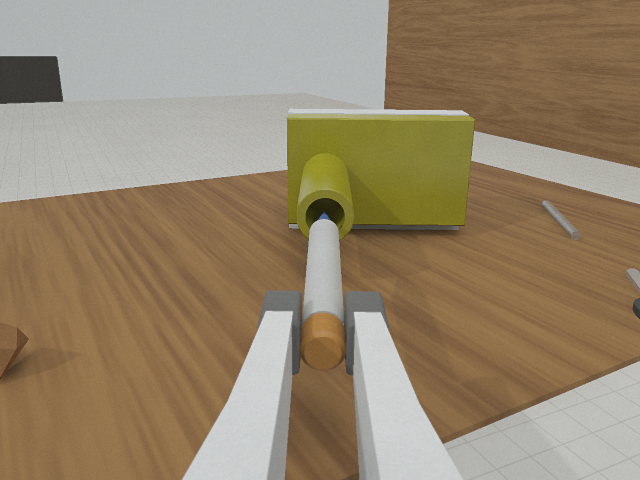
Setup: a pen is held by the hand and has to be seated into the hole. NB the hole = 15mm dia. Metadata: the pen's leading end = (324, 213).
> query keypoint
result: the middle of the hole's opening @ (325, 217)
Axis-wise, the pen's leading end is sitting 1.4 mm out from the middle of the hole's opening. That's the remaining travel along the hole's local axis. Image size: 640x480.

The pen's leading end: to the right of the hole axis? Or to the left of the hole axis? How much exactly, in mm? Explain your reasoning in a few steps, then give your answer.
Leading end at (324, 213), hole at (325, 217)
Gap along the axis ≈ 1.4 mm
Pushed straight in, it lands at (324, 212)
Its miss has a component of 1.0 px to the left
Scale that way ≈ 2.67 px/mm
Offset = 1.0 / 2.67 = 0.4 mm
Answer: 0.4 mm left
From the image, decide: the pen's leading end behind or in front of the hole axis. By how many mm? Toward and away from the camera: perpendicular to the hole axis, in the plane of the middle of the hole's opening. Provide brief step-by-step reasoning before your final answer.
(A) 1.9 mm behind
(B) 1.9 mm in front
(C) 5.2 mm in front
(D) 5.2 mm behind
Leading end at (324, 213), hole at (325, 217)
Gap along the axis ≈ 1.4 mm
Pushed straight in, it lands at (324, 212)
Its miss has a component of 4.8 px toward the viewer
Scale that way ≈ 2.56 px/mm
Offset = 4.8 / 2.56 = 1.9 mm
Answer: B
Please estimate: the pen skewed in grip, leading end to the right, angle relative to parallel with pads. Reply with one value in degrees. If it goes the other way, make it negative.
0
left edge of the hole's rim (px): (305, 217)
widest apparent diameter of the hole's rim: 40 px
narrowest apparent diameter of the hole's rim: 38 px
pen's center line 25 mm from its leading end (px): (324, 235)
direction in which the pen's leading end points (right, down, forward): [0.01, -0.34, 0.94]
